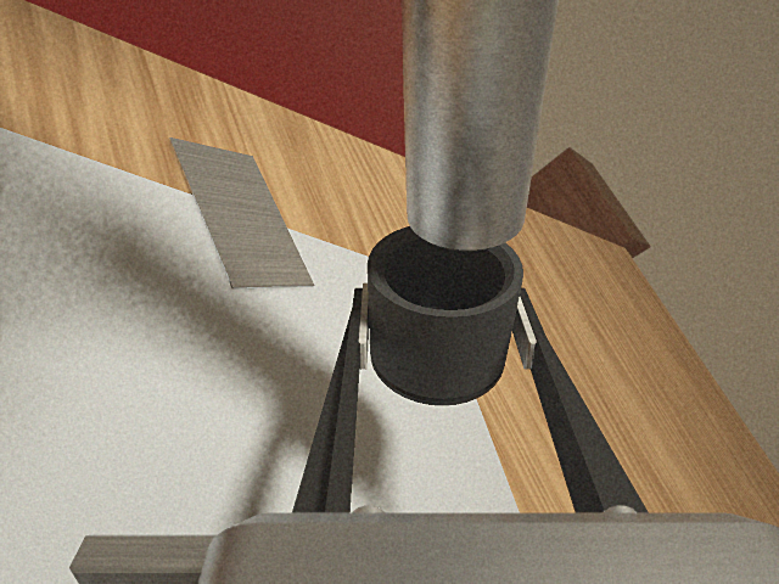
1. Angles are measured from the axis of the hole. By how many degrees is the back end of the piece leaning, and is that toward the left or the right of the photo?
2°, toward the left.
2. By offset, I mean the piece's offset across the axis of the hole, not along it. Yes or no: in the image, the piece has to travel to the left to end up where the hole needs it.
Yes
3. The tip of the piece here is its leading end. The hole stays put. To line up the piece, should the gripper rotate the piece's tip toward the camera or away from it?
Rotate the tip 3° toward the camera.
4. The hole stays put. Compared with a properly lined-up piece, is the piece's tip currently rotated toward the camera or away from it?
The tip is rotated 3° away from the camera.
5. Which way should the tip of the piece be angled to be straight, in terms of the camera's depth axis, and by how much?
Toward the camera, 3°
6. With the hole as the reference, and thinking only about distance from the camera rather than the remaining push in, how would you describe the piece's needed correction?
Closer to the camera
